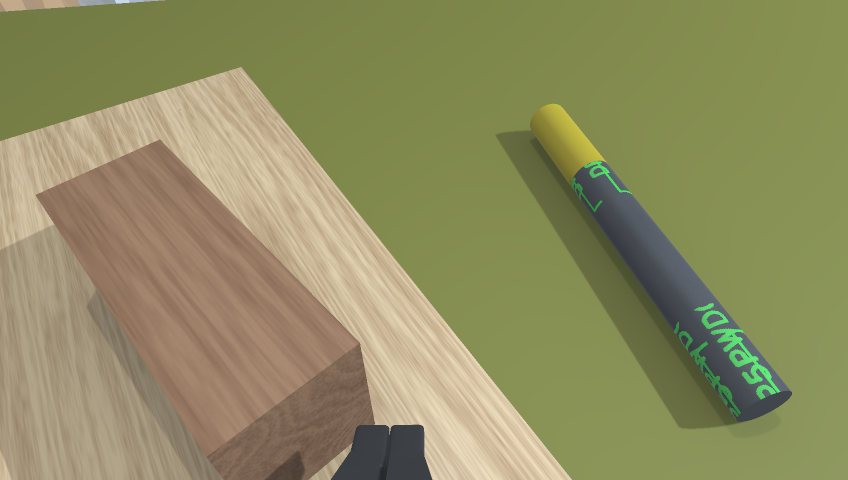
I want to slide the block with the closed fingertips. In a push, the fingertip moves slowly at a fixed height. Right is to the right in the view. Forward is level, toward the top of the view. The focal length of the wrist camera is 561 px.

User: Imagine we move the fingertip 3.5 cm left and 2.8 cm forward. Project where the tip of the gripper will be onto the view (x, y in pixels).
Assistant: [264, 356]

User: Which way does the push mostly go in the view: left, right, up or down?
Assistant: left

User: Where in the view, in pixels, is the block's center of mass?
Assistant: [202, 307]

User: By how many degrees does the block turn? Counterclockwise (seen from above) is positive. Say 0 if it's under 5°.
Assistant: 0

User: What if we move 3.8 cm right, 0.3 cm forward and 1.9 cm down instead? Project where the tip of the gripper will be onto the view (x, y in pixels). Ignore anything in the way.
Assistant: [542, 475]

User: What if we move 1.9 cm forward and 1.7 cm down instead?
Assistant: [397, 413]
